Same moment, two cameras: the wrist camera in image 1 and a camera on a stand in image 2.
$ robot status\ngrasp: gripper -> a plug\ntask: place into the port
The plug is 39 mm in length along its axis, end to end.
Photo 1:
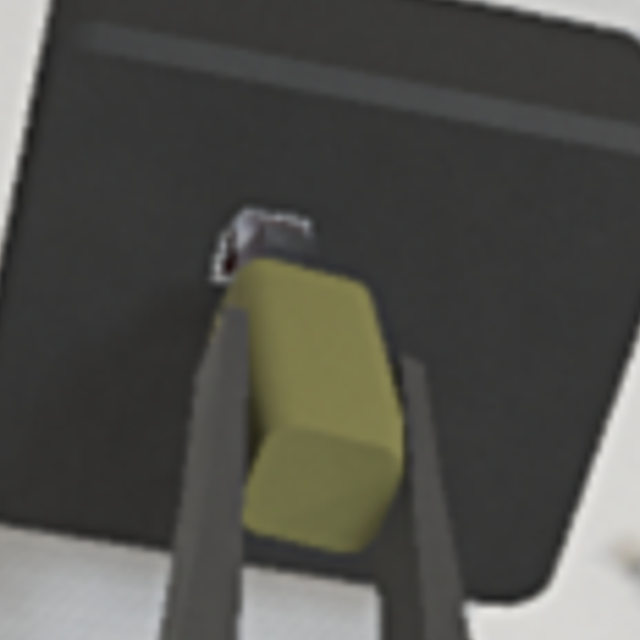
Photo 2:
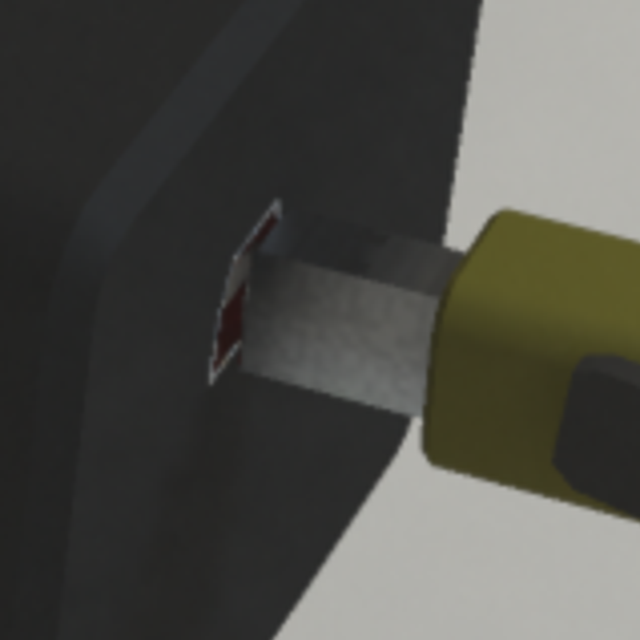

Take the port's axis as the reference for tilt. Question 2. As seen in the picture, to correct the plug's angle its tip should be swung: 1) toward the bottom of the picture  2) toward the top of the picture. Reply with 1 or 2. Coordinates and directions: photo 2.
2
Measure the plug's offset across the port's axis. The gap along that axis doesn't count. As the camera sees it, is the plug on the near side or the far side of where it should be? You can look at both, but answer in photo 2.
the far side
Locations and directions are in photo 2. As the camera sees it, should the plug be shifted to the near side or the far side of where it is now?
the near side
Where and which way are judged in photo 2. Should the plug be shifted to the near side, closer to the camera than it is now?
Yes
